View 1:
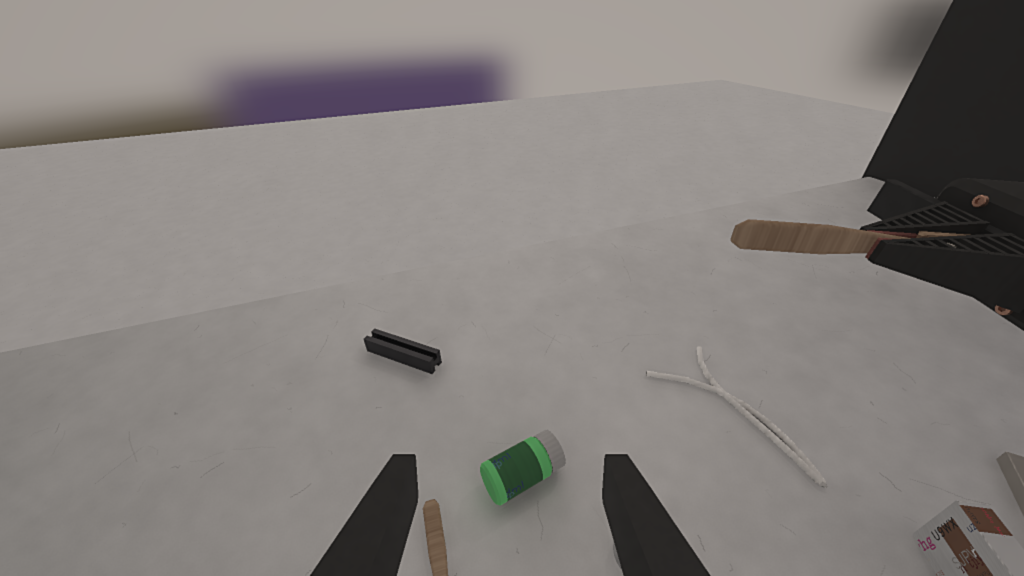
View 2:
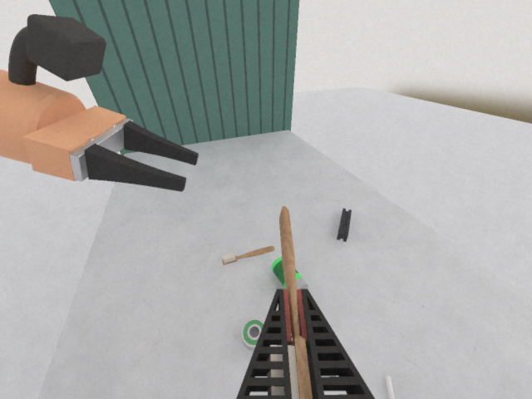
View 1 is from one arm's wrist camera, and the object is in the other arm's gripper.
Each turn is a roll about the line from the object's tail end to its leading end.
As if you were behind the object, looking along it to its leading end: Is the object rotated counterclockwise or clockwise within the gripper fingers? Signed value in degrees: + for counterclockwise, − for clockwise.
-8
